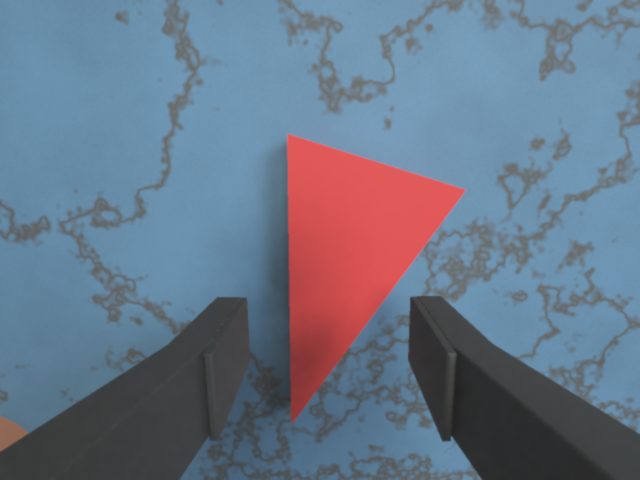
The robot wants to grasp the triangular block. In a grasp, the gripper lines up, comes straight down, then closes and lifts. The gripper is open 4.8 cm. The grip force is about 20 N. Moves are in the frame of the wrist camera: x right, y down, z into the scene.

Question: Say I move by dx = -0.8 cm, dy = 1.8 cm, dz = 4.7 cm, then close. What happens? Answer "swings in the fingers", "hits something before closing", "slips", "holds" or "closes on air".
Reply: holds

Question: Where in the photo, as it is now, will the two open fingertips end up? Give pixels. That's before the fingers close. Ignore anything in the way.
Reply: [251, 344] and [363, 344]

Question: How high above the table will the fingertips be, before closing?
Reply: 0.8 cm
